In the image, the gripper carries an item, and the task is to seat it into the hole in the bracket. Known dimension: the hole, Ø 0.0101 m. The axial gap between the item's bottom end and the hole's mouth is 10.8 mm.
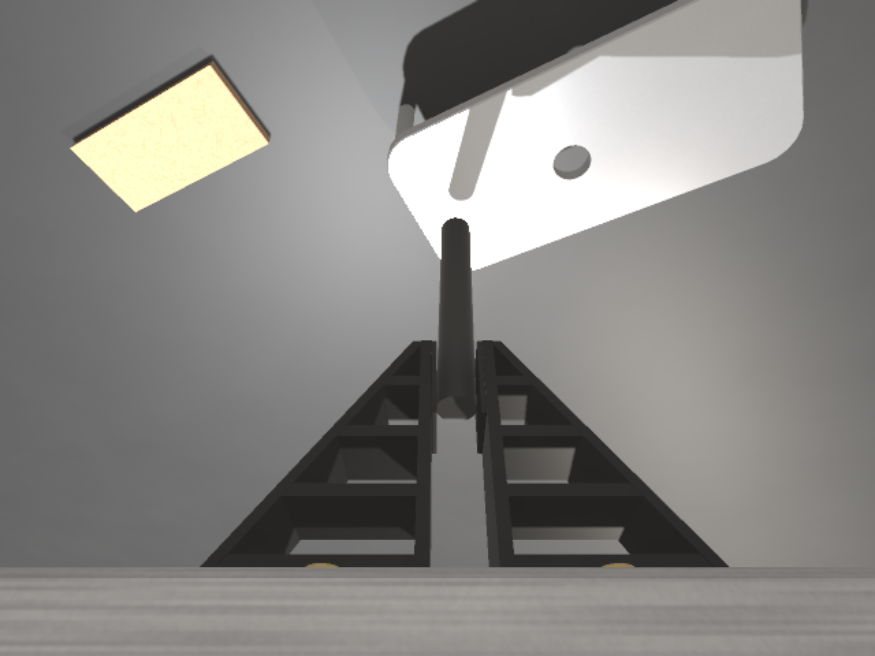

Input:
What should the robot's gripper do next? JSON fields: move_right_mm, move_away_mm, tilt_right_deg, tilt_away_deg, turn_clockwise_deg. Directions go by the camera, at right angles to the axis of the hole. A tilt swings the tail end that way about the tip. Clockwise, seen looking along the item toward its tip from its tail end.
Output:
{"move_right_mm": 33.6, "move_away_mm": -6.5, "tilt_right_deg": 0, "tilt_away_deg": 2, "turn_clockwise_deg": 0}

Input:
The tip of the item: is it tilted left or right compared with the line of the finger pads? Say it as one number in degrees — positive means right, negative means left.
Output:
1

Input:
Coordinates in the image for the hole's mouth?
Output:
(572, 162)

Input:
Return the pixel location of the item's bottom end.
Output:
(455, 229)

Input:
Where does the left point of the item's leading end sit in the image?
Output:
(441, 232)

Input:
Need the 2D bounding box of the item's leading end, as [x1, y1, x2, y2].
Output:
[441, 217, 469, 241]

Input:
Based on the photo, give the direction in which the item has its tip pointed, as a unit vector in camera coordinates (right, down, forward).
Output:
[0.02, -0.68, 0.73]

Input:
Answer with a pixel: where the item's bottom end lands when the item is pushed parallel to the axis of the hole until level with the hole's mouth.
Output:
(455, 207)

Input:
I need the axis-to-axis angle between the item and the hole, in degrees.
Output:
2°
